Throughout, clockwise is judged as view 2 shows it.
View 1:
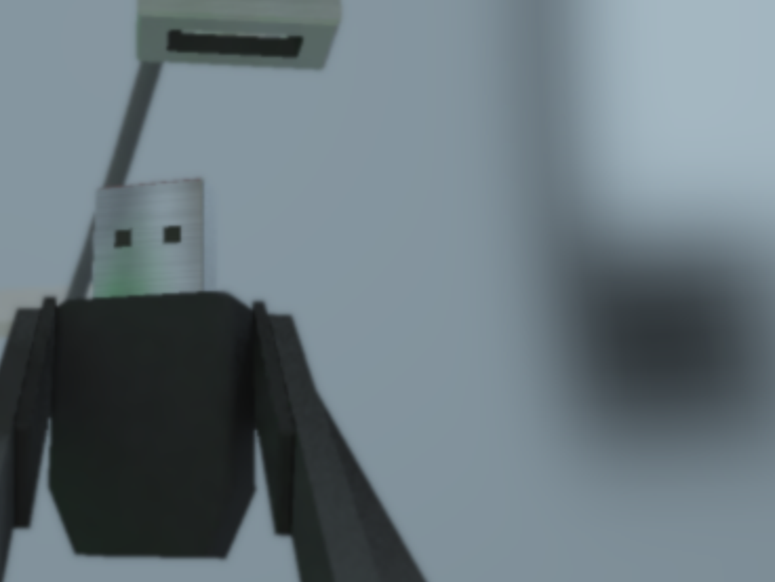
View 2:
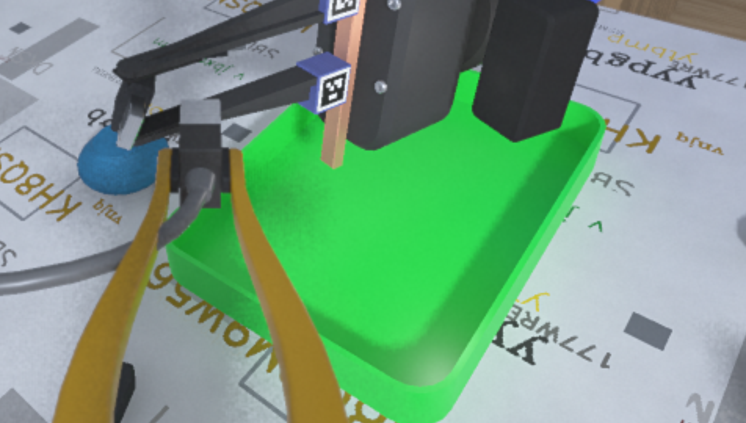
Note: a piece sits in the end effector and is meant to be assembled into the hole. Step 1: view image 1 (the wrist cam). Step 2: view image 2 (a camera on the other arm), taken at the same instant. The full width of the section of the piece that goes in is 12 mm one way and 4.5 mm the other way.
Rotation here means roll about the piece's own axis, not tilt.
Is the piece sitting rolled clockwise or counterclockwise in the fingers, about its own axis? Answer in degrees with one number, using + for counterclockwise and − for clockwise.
-21
